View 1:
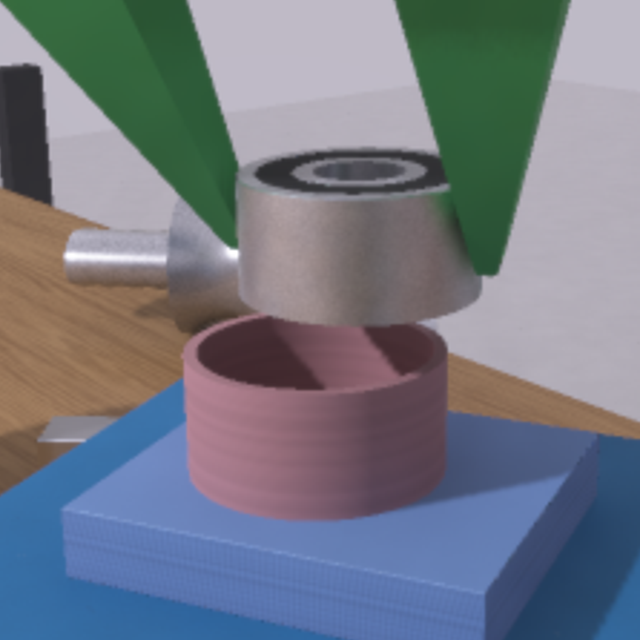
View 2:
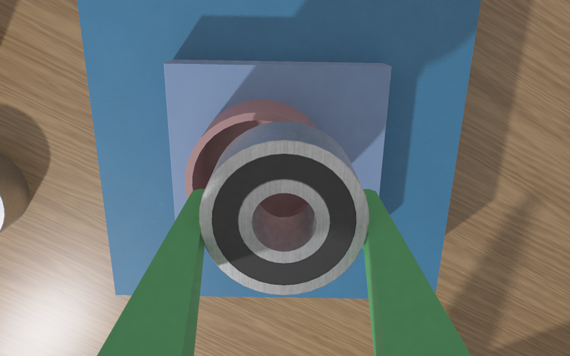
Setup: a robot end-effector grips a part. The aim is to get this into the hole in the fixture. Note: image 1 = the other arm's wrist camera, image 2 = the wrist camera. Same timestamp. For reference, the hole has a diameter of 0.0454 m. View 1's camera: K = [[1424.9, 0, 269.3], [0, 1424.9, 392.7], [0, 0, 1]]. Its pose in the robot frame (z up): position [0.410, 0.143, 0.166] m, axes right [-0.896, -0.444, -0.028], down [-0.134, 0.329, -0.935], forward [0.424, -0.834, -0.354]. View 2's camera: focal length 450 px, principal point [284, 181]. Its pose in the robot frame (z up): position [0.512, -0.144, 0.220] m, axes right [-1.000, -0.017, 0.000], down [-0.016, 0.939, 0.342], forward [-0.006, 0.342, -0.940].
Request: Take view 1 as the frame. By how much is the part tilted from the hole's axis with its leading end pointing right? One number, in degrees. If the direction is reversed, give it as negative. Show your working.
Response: Leading end at [359, 289]
20 mm back along its center line: [359, 183]
If it were straight, that would be at [359, 183]
The difference has a component of 0.0 px left
At about 5.51 px/mm, that's 0.0 / 5.51 = 0.0 mm
Its tail end leans asin(0.0 / 20) = 0° that way
So: 0
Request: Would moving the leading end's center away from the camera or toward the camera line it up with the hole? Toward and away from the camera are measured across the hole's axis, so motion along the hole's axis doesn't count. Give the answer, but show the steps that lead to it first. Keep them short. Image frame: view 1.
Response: View 1: leading end at [359, 289], hole at [314, 347]
View 2: leading end at [284, 192], hole at [259, 186]
Let g be the gap along the axis, d the offset away from view 1's camera, and s the offset to the right in view 1
s ≈ 8.6 mm
In view 1 it looks 10.9 mm out along the axis: 0.95 g + 0.32 d - 0.01 s = 10.9
In view 2 it looks 0.7 mm out along the axis: 0.36 g - 0.79 d - 0.49 s = 0.7
Solving: g = 11.8 mm, d = -0.8 mm
So: away
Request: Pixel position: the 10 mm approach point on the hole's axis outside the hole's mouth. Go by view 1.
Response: [314, 297]
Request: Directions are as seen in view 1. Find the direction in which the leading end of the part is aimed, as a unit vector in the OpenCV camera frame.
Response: [0.03, 0.93, 0.35]
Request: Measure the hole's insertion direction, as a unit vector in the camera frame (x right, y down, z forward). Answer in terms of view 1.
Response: [0.03, 0.93, 0.35]
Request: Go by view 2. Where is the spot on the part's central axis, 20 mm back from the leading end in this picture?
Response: [284, 219]
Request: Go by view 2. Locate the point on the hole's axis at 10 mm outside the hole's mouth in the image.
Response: [257, 197]
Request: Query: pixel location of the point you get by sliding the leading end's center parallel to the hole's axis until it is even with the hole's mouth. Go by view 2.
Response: [284, 179]
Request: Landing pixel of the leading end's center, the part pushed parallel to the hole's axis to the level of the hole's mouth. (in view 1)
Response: [360, 349]
